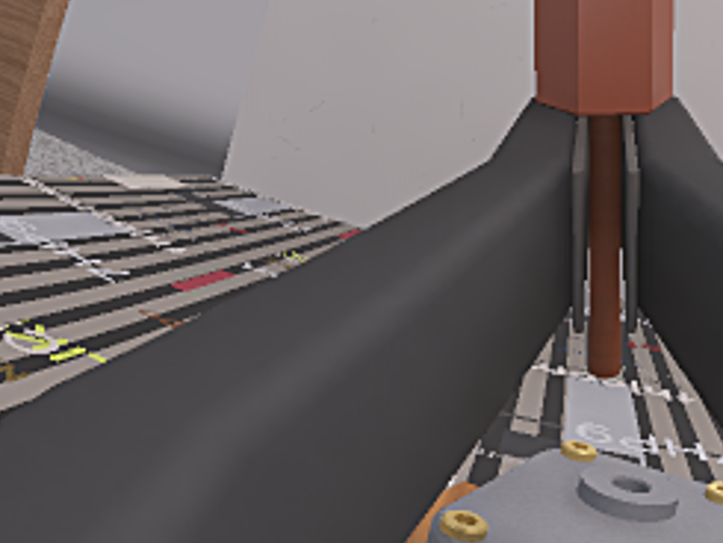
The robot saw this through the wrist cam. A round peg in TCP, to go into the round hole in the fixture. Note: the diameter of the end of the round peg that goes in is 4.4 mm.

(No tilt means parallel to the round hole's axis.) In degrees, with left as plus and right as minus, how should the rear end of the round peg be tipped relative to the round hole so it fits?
-11°
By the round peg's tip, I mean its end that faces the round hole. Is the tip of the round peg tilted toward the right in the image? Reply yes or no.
yes
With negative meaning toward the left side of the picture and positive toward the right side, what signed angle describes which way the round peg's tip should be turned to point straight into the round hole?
-11°
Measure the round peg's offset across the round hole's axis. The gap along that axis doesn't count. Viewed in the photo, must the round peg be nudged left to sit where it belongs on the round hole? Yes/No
No
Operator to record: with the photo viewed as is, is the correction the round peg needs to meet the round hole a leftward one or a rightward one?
Rightward
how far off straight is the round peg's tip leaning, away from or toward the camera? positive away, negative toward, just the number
+19°
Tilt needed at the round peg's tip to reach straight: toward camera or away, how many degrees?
Toward, 19°
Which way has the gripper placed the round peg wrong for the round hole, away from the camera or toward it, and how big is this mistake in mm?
Toward the camera, 3.6 mm.
